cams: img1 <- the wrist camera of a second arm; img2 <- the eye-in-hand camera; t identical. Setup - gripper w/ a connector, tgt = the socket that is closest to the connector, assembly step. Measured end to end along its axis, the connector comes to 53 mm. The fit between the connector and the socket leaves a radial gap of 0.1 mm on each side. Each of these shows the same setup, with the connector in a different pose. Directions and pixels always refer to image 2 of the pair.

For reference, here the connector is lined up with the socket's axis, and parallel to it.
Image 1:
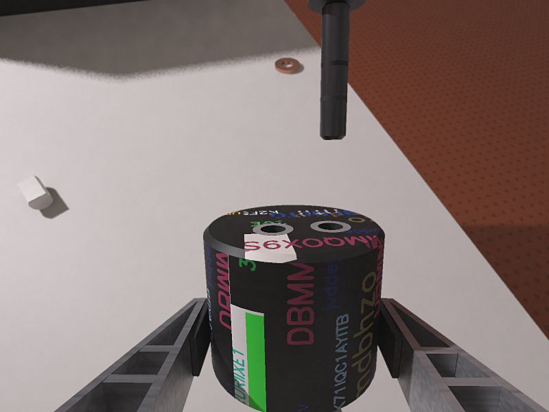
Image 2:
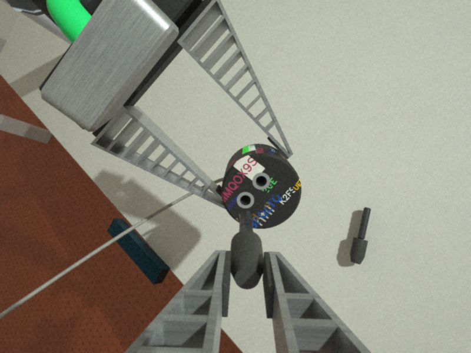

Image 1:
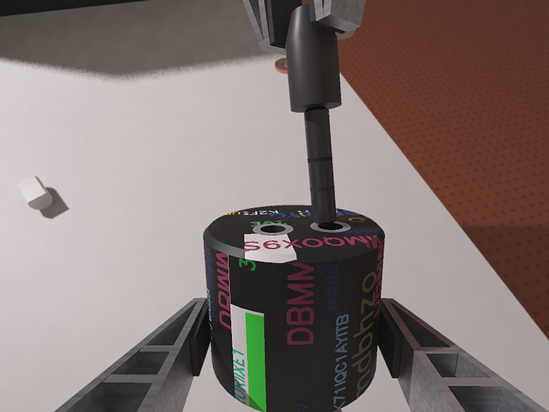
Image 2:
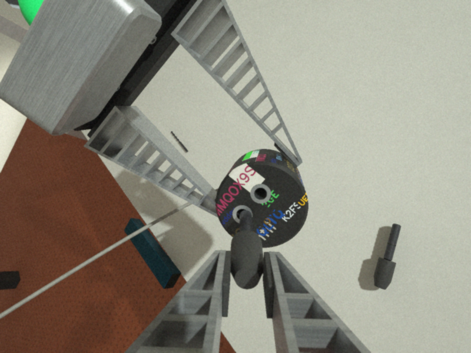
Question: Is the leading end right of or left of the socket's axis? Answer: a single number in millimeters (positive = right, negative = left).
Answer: 2
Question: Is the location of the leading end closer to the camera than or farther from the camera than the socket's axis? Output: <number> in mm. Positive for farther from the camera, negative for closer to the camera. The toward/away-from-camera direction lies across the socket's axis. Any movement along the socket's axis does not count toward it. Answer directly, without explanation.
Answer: 0
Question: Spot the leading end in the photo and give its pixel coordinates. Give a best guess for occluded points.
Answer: (245, 215)
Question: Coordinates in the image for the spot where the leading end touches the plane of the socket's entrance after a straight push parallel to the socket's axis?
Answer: (245, 214)
